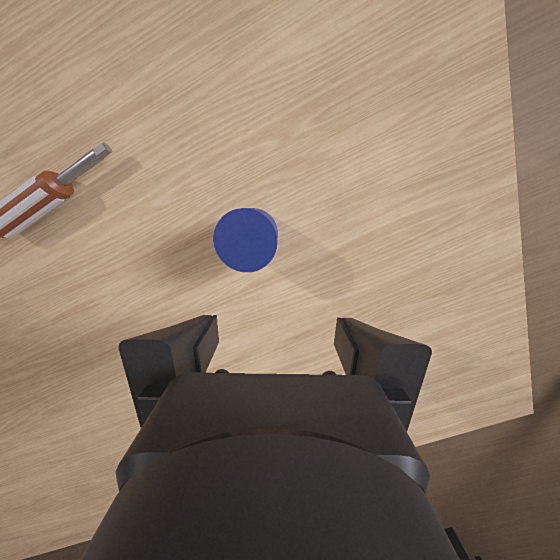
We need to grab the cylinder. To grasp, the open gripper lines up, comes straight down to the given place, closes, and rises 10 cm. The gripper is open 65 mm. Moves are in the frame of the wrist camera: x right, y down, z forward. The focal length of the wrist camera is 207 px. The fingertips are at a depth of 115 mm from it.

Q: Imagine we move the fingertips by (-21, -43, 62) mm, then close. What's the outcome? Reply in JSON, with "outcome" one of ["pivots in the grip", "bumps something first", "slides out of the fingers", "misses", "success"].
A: {"outcome": "success"}

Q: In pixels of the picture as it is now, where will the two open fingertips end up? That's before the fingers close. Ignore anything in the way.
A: (214, 261) and (291, 262)

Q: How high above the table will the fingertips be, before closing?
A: 25 mm
